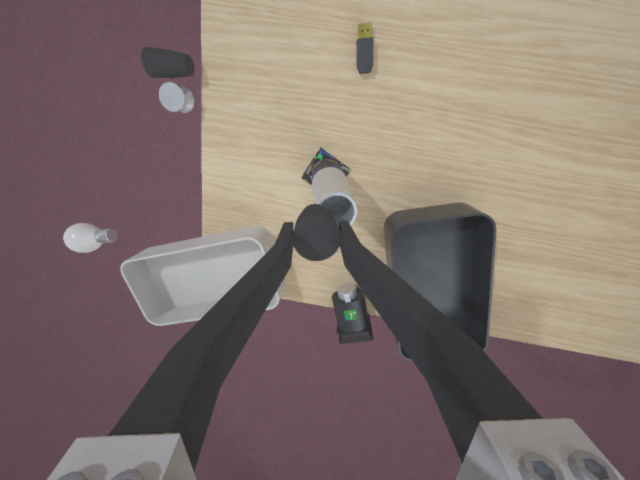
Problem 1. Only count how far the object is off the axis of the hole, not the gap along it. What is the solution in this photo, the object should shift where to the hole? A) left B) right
B

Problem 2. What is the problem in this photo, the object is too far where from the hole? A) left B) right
A

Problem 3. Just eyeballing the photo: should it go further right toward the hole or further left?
It should go further right.

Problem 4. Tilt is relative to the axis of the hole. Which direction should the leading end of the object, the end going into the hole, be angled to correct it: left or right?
right

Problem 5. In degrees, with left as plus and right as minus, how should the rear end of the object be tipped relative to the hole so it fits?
+2°

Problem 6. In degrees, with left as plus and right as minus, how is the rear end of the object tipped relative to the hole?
-2°

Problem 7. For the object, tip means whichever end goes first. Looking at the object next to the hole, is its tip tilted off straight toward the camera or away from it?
Its tip is tilted off away from the camera.

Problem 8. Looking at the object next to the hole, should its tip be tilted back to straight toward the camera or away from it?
Its tip should be tilted back toward the camera.
